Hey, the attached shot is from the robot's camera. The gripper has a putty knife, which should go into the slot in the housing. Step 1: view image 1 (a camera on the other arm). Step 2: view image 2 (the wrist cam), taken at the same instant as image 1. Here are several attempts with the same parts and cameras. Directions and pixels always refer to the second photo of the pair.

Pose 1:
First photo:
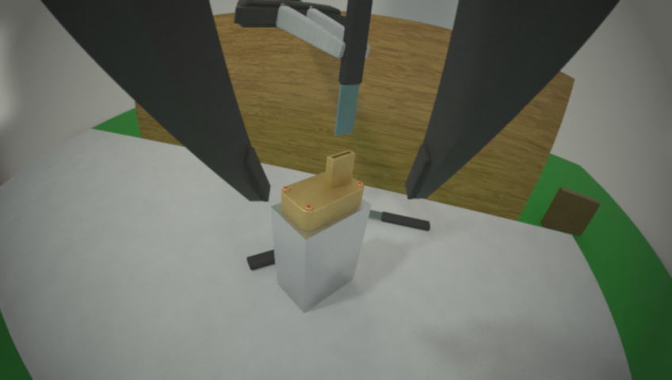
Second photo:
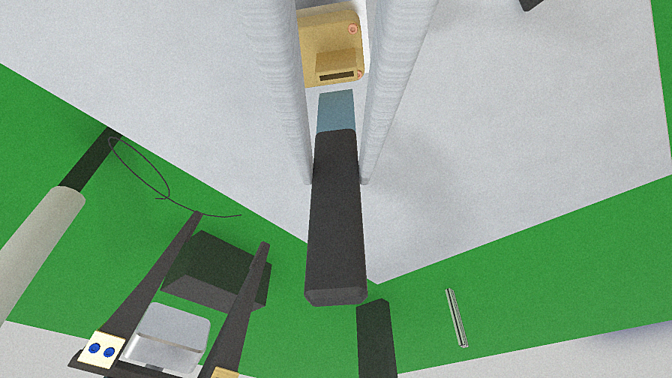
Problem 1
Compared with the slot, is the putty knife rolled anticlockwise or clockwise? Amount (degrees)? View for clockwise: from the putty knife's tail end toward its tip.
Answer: 0 degrees

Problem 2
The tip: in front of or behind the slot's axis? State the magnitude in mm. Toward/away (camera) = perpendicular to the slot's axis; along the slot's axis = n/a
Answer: 0.1 mm in front

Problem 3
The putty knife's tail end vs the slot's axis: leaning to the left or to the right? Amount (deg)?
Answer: 0 degrees
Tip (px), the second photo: [336, 91]
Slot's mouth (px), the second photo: [336, 76]
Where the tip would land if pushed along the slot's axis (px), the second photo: [336, 75]
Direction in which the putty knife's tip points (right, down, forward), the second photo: [0.00, -0.73, 0.68]

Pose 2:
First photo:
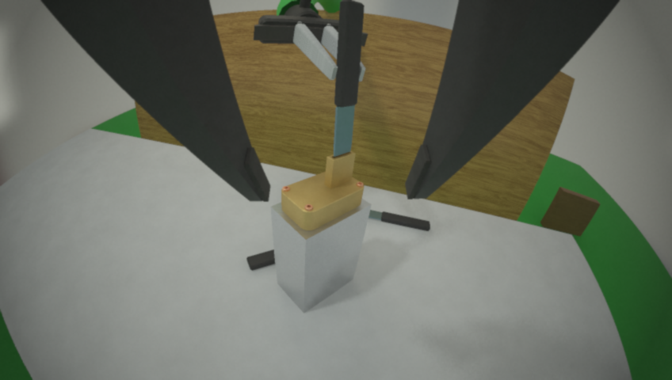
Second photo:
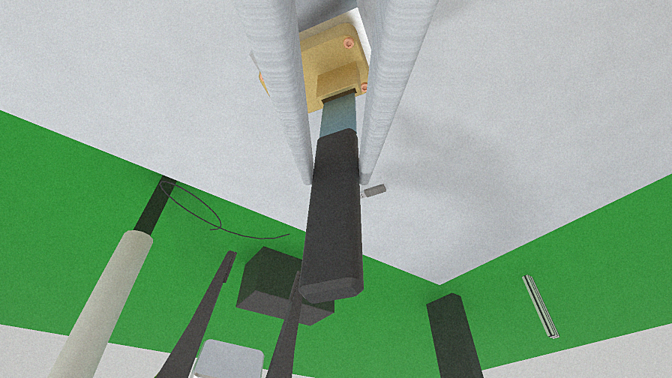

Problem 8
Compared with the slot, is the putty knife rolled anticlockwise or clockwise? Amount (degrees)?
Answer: 0 degrees

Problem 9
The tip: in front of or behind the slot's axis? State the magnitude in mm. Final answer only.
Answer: 0.7 mm behind

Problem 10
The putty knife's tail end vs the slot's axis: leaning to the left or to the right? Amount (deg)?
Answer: 2 degrees left
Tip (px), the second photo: [339, 98]
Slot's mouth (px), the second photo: [338, 96]
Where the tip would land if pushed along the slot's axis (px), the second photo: [339, 97]
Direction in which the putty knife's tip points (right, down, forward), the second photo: [0.03, -0.68, 0.73]

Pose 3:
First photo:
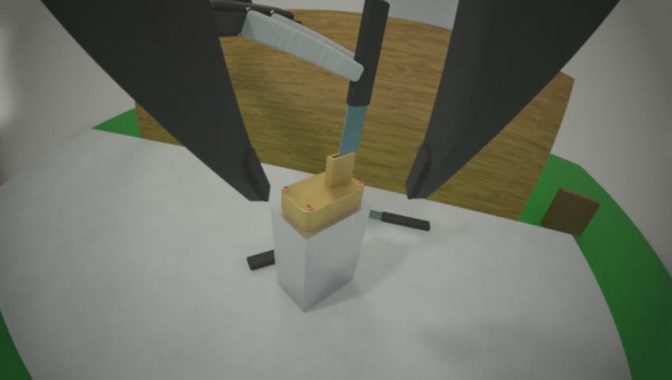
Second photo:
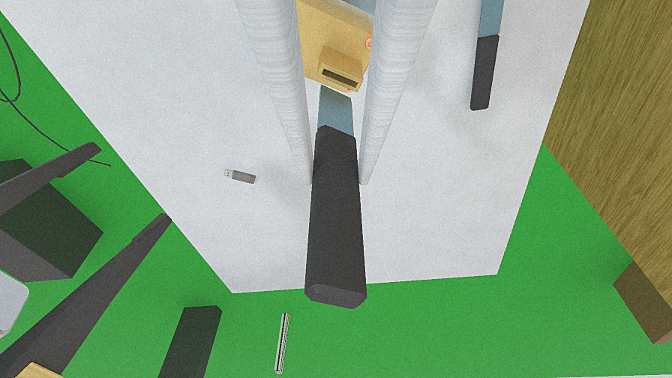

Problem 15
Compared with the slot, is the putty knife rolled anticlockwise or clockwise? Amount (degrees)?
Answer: 4 degrees clockwise

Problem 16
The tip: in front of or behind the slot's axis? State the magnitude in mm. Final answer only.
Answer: 6.5 mm behind

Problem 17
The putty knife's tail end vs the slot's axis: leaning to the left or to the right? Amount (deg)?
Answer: 1 degree right
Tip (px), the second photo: [336, 91]
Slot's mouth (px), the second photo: [340, 78]
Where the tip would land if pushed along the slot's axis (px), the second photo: [336, 88]
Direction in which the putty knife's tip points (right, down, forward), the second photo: [0.00, -0.73, 0.68]

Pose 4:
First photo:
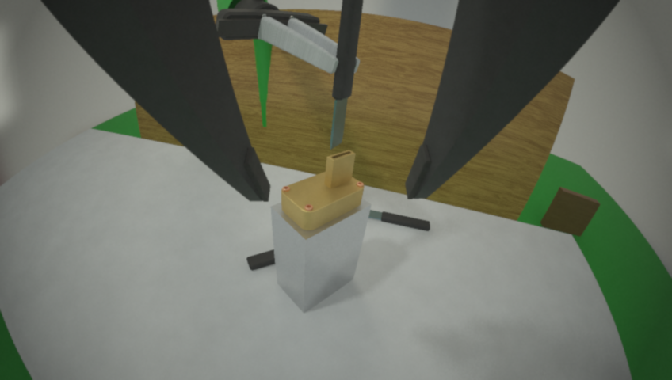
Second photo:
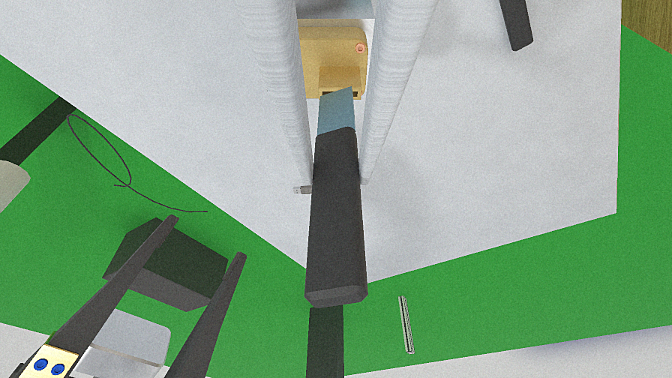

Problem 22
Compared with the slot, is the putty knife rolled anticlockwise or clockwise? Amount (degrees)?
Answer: 19 degrees anticlockwise

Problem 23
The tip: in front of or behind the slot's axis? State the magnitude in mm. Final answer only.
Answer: 5.6 mm in front

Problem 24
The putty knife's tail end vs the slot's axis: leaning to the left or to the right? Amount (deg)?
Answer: 0 degrees
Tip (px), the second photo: [335, 91]
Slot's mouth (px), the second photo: [339, 94]
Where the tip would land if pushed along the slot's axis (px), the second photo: [335, 85]
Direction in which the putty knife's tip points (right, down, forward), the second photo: [0.00, -0.73, 0.68]

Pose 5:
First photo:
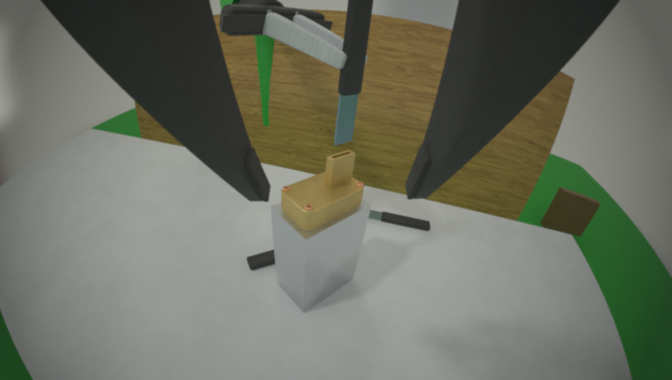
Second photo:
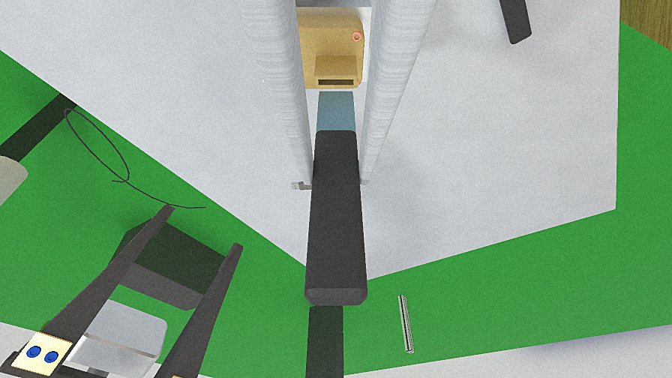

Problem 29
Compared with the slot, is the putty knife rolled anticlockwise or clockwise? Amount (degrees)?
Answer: 0 degrees

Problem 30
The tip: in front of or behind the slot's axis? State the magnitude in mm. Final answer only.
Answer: 0.0 mm

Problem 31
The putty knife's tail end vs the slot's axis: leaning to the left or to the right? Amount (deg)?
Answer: 0 degrees
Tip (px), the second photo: [336, 91]
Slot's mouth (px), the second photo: [336, 82]
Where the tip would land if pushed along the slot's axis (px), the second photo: [336, 82]
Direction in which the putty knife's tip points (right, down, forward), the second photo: [0.00, -0.73, 0.68]

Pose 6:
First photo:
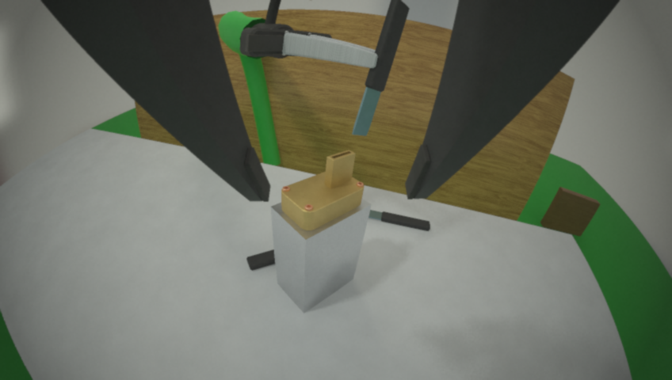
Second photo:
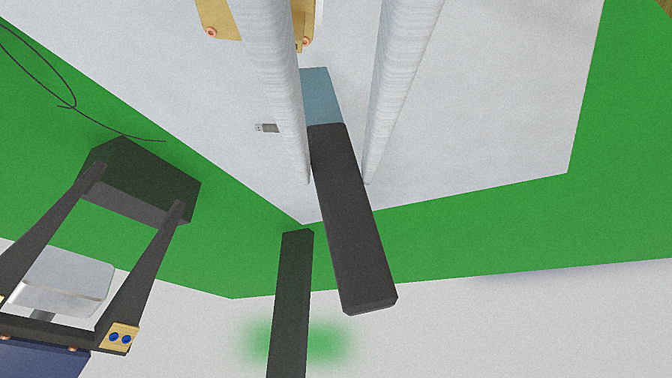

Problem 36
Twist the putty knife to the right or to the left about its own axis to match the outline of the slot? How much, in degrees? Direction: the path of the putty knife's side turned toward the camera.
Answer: 0 degrees

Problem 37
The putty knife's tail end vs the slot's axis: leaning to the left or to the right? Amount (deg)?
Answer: 14 degrees right
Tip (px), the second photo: [308, 68]
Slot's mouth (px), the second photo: [277, 45]
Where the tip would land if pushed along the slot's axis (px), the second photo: [310, 50]
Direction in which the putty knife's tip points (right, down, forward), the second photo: [-0.22, -0.85, 0.47]
